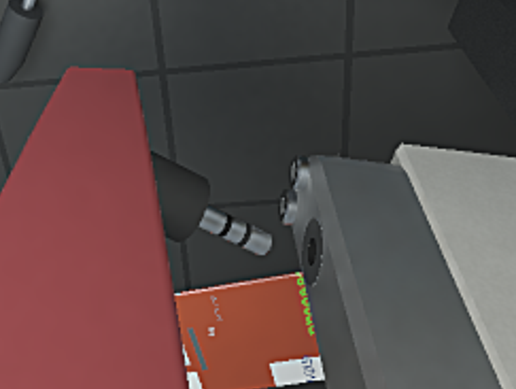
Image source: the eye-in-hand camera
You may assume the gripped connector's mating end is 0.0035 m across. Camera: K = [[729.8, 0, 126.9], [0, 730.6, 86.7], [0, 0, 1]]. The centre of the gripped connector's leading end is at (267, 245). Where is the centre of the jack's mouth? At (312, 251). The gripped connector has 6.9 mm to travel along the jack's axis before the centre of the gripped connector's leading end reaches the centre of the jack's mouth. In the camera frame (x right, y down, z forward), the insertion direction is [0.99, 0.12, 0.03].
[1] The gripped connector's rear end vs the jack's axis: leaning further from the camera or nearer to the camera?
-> nearer

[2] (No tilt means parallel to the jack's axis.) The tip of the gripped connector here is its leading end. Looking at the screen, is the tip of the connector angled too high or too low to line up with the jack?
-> Too low

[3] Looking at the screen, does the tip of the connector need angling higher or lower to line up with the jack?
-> Higher
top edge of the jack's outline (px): (313, 237)
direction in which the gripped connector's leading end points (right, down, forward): [0.85, 0.44, 0.28]
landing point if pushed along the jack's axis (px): (312, 251)
